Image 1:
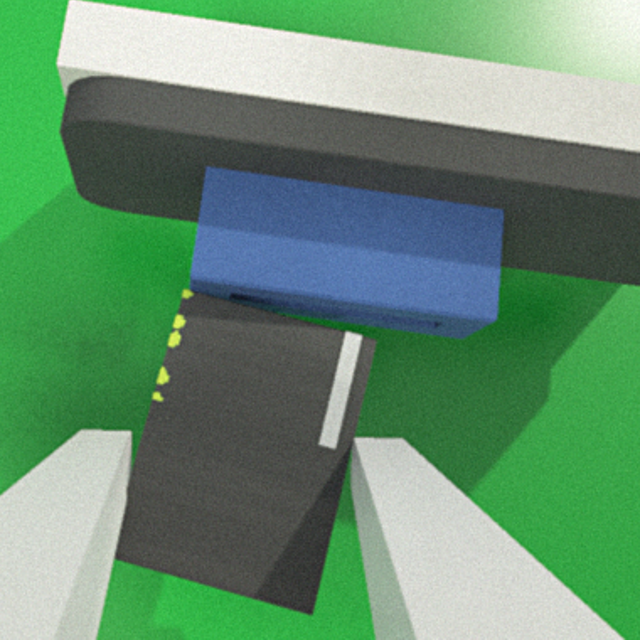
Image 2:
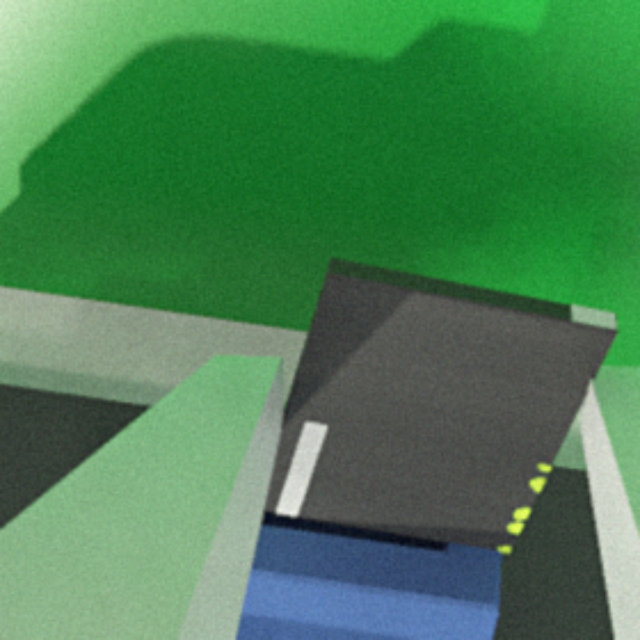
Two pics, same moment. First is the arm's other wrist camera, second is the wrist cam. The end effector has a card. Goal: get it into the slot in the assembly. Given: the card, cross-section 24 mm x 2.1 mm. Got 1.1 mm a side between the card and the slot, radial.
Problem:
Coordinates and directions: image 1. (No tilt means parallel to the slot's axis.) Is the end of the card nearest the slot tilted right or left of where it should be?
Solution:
right
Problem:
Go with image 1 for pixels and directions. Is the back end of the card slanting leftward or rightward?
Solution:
It slants leftward.
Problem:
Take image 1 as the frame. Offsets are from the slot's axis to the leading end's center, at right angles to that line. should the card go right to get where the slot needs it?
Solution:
yes
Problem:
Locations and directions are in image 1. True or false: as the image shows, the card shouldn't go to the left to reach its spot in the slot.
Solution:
True
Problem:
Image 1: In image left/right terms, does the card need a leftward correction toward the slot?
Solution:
No
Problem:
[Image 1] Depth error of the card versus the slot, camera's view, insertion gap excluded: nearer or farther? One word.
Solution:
nearer
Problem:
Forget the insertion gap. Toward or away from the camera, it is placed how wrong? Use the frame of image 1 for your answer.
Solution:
Too much toward the camera
